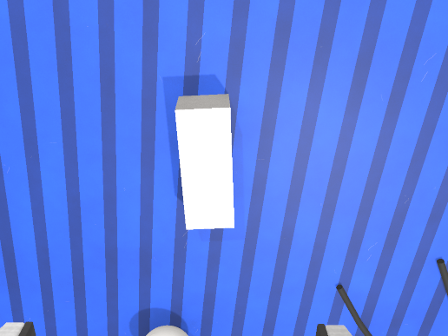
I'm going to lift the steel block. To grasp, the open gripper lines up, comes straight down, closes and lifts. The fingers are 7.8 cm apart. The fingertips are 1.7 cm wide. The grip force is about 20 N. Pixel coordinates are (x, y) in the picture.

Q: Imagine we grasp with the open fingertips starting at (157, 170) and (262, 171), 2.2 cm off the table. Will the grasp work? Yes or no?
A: Yes
